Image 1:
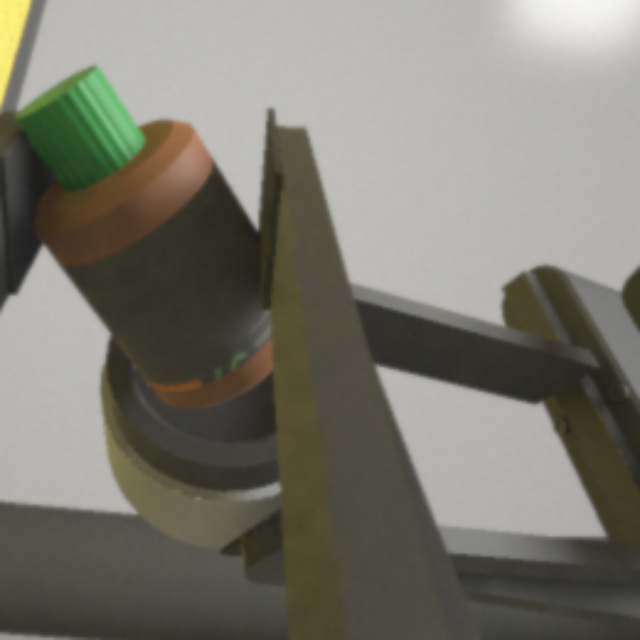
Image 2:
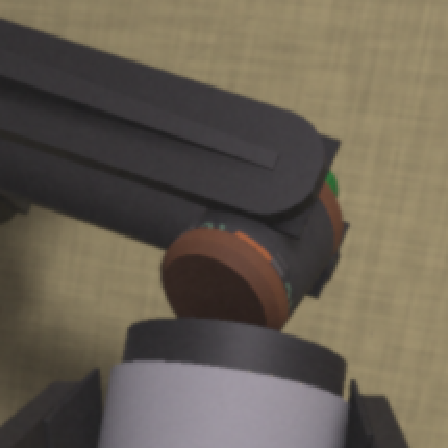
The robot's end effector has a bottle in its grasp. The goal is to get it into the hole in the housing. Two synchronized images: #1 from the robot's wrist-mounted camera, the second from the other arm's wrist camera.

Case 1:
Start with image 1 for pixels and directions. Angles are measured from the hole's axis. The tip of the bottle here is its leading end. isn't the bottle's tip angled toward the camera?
yes
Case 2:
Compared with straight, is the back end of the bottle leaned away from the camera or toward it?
Away from the camera
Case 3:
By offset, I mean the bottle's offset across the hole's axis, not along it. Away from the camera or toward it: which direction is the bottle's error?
Toward the camera.
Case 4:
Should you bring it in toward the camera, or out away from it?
Out away from it
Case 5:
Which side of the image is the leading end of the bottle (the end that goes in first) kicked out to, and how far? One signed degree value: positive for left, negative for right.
-33°
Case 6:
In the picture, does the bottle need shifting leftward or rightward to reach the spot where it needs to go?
It needs shifting leftward.
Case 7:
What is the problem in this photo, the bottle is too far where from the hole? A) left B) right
B
